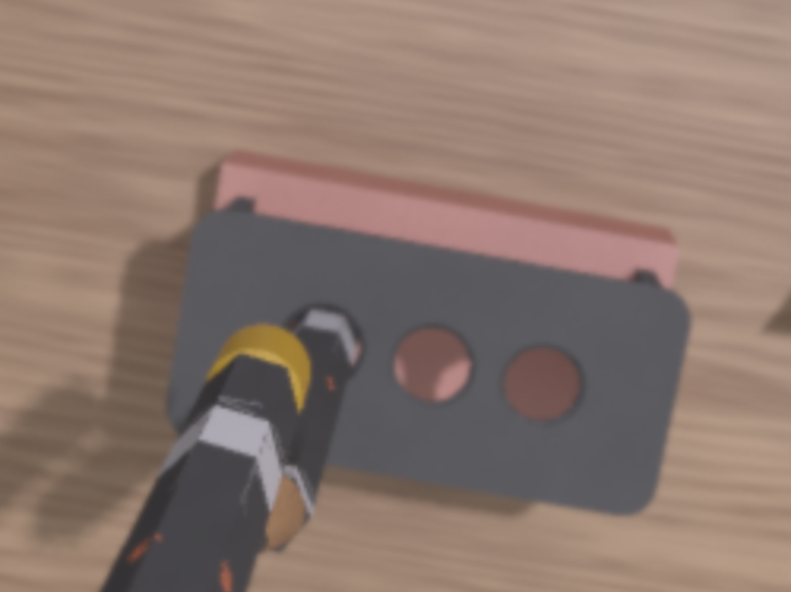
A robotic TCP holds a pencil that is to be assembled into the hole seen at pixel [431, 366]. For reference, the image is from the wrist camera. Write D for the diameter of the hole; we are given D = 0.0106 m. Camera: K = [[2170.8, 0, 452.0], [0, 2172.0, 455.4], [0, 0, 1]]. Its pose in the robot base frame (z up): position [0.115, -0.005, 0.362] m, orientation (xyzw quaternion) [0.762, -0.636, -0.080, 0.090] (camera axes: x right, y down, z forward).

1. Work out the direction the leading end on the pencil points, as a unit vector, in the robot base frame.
[0.01, 0.01, -1.00]

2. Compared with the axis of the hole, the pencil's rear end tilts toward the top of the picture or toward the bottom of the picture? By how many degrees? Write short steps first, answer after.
Leading end at [264, 368]
50 mm back along its center line: [212, 497]
If it were straight, that would be at [208, 491]
The difference has a component of 6.8 px toward the bottom of the picture
At about 11.88 px/mm, that's 6.8 / 11.88 = 0.6 mm
Its rear end leans asin(0.6 / 50) = 1° that way, so its leading end points toward the top of the picture
=> 1 degree down

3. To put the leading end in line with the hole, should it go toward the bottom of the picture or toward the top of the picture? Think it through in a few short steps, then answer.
Leading end at [264, 368], hole at [431, 366]
Gap along the axis ≈ 79.1 mm
Pushed straight in, it lands at [316, 255]
Its miss has a component of 110.5 px toward the top of the picture
Scale that way ≈ 7.05 px/mm
Offset = 110.5 / 7.05 = 15.7 mm
=> Down

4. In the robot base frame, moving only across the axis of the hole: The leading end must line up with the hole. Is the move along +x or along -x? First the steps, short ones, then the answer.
Move right ≈ 16.0 mm, along [0.18, -0.98, 0.00]
Move toward the bottom of the picture ≈ 15.7 mm, along [-0.98, -0.18, 0.00]
x: 16.0 × 0.18 + 15.7 × -0.98 = -12.5 mm
=> -x

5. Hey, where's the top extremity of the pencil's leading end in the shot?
[263, 332]

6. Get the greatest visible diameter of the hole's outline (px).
75

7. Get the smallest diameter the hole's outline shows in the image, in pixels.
73

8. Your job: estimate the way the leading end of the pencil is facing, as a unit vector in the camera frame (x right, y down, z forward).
[0.00, -0.25, 0.97]

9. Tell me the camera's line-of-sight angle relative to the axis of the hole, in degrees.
11

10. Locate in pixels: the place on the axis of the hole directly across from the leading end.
[419, 514]
